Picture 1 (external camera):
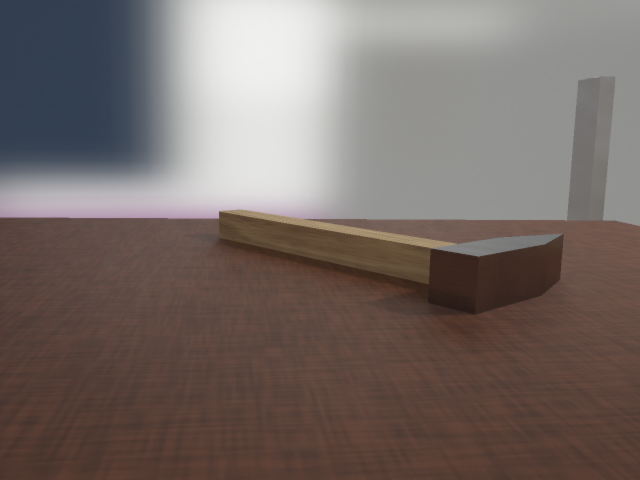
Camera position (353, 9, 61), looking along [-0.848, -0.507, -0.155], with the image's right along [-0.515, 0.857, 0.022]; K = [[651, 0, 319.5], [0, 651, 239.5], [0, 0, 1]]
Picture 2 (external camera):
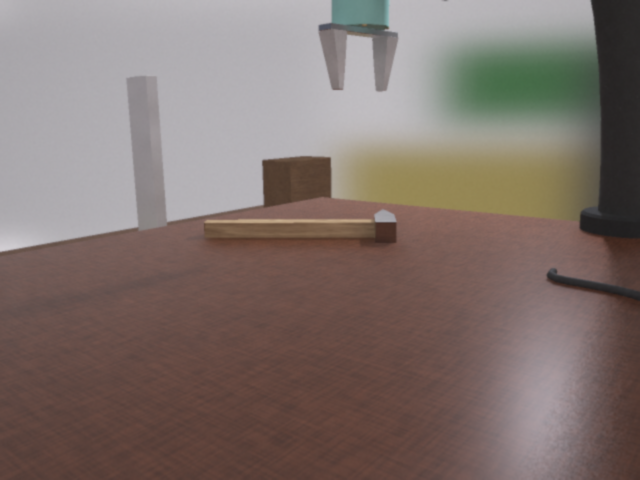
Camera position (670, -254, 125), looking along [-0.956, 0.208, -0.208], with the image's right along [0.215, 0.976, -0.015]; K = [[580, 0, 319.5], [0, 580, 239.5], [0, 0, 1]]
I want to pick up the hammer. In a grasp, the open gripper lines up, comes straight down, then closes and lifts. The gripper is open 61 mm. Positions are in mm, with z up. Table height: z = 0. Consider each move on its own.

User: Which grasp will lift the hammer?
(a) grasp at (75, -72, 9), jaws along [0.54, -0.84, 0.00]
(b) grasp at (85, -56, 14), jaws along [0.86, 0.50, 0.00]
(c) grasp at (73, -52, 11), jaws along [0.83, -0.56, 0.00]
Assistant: (b)
